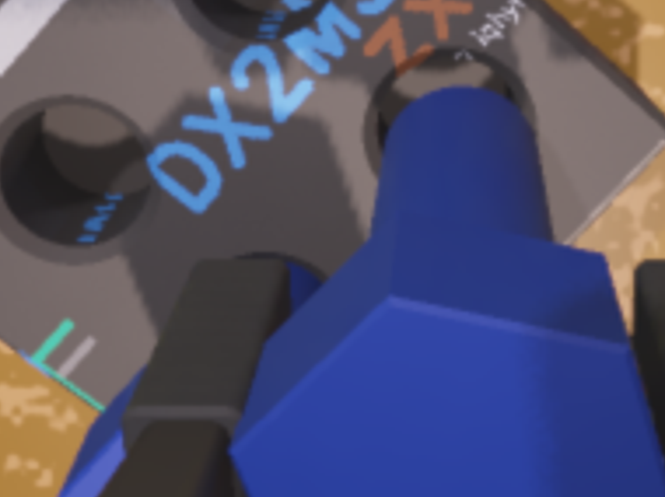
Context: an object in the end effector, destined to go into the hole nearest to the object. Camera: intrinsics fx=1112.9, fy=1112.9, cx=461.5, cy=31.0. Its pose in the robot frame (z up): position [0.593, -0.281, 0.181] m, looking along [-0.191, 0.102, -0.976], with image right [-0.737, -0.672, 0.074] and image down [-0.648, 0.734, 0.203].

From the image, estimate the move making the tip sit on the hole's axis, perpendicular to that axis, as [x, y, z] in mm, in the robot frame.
[0.8, 0.3, 0.0]
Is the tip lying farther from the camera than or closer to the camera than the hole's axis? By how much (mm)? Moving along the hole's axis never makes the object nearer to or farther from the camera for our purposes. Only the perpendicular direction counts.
farther, 0.5 mm
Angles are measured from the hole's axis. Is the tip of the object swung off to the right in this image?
Yes.
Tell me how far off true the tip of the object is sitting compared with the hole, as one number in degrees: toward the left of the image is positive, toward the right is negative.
-5.1°
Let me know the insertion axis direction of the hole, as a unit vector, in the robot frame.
[0.00, 0.00, -1.00]
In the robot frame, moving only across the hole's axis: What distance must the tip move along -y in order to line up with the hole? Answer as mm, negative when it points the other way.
-0.3
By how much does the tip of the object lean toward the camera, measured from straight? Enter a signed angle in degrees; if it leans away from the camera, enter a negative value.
3.6°
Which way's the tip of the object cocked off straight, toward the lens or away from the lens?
Toward
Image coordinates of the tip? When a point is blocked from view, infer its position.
(461, 155)
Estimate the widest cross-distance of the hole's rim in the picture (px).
148 px
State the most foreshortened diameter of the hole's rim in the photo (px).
141 px
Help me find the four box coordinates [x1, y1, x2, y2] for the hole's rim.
[376, 61, 523, 202]
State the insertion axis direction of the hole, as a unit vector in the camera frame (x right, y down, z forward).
[-0.07, -0.20, 0.98]
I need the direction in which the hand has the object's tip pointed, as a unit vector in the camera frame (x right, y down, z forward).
[0.00, -0.28, 0.96]
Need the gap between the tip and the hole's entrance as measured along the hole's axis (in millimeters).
9.4 mm
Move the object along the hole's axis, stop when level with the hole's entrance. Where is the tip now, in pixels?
(456, 135)
